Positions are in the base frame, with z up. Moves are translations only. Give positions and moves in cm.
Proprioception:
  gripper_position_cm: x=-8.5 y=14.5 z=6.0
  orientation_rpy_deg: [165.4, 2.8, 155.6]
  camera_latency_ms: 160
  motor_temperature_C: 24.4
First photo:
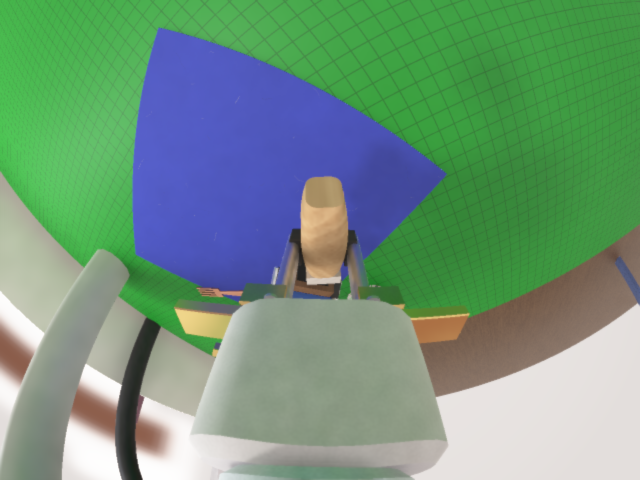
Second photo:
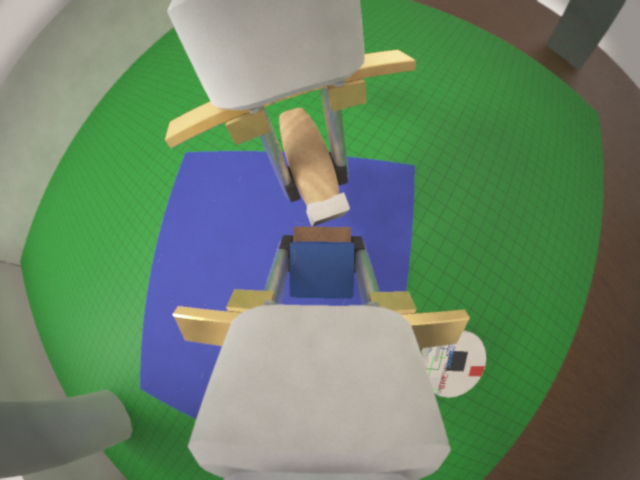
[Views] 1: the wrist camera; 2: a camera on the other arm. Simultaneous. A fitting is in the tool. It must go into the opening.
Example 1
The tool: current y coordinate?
14.5

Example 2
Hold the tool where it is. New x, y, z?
x=-8.5 y=14.5 z=6.0

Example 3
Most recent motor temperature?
24.4 C
